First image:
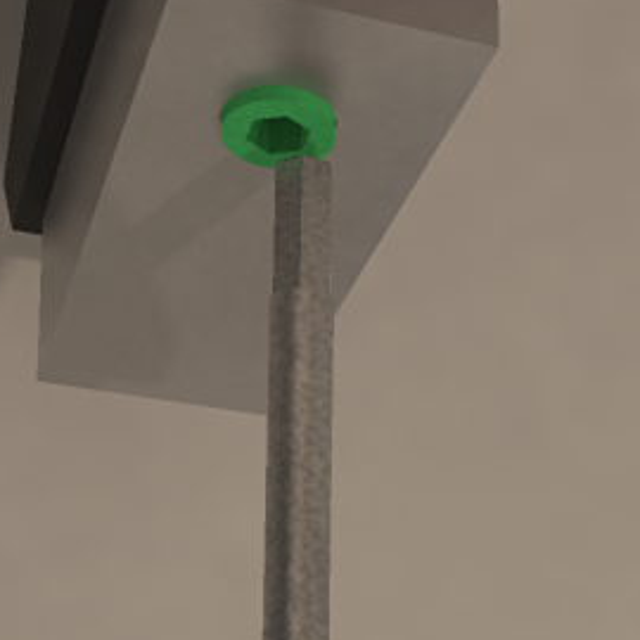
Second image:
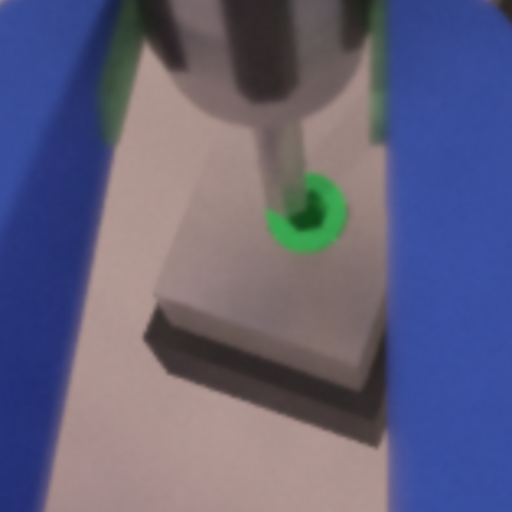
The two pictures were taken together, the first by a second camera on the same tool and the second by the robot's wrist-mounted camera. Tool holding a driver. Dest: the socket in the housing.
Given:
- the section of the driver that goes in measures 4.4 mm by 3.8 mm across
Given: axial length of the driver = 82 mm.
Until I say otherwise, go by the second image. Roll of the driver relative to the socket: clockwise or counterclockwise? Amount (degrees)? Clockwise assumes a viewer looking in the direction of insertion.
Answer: 19.4 degrees counterclockwise

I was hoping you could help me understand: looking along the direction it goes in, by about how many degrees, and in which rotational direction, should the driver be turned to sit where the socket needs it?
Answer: 19.4° clockwise

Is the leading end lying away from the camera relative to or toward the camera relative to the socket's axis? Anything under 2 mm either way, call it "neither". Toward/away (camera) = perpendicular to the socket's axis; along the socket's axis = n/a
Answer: neither

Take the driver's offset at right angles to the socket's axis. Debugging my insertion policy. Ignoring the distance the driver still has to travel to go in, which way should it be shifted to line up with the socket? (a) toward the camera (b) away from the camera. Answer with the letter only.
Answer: a

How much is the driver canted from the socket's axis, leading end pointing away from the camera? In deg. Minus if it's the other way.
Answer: -2.3

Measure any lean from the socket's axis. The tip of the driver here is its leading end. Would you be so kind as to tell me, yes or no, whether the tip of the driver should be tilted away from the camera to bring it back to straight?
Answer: Yes

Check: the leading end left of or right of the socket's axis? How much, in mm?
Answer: 1.6 mm left

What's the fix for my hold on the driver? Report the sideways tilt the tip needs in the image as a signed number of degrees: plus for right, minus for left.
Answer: 1.6°

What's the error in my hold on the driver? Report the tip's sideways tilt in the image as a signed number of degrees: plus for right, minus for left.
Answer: -1.6°
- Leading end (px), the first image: (304, 168)
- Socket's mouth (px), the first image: (278, 135)
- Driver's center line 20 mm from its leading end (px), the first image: (299, 439)
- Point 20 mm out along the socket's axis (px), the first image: (276, 399)
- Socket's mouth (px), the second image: (306, 210)
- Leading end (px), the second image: (286, 198)
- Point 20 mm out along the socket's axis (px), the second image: (294, 151)
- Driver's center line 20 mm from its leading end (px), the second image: (276, 127)
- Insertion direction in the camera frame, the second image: [0.00, 0.37, 0.93]
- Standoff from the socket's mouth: 2.2 mm
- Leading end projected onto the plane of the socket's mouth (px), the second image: (288, 204)
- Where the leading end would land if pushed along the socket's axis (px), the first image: (304, 140)

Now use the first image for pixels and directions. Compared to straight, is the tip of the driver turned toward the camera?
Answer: Yes
